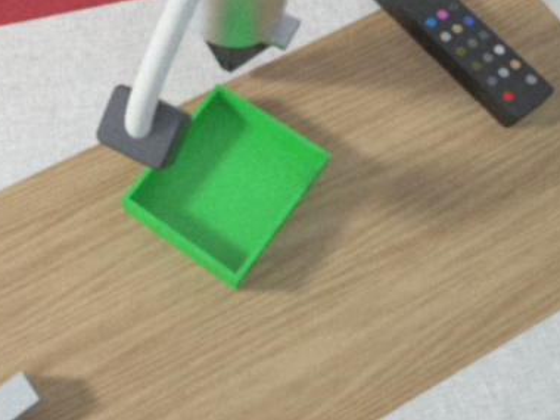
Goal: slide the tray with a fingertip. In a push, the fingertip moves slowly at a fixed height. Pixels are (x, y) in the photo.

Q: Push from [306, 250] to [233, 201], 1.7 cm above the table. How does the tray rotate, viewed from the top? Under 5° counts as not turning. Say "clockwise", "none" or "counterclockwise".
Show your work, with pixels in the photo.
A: In the photo, it goes mostly left.
The center of mass is at [225, 185]. Projected to the push's height, it's at [226, 180].
The push's line passes below the center of mass.
Pushing left, below the center of mass, turns it clockwise.
Answer: clockwise
